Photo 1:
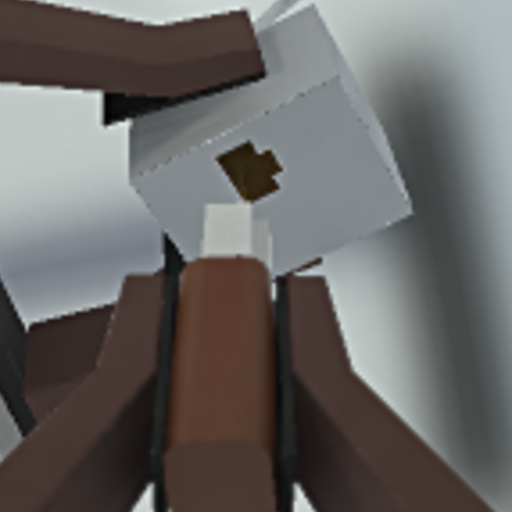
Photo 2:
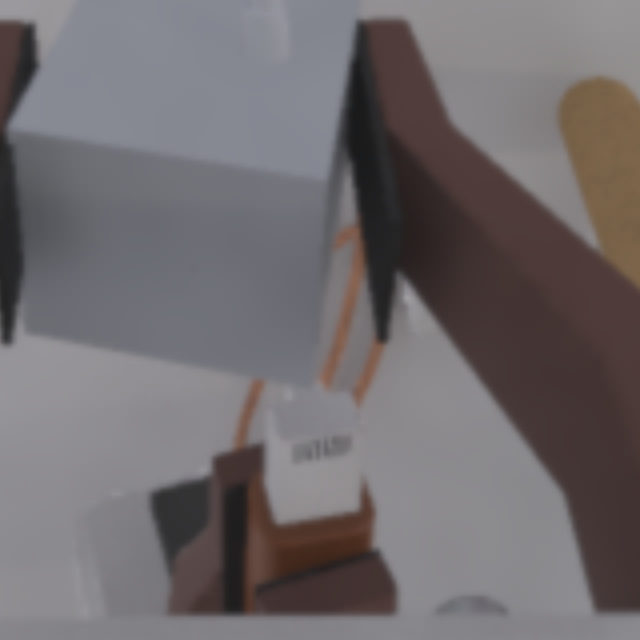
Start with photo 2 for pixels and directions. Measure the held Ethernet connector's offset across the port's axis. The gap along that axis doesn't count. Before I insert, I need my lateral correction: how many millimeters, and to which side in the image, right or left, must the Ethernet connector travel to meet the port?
8.9 mm, left

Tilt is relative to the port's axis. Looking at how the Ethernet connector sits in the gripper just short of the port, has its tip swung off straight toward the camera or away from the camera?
Its tip has swung 6° away from the camera.

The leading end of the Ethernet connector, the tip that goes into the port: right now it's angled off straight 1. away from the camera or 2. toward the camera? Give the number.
1

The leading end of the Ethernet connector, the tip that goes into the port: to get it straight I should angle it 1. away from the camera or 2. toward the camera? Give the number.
2

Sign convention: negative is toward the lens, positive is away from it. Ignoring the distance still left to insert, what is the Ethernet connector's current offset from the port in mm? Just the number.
-1.5

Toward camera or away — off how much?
1.5 mm toward the camera.

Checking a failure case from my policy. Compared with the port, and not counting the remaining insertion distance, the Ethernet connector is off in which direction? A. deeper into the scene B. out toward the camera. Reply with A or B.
B
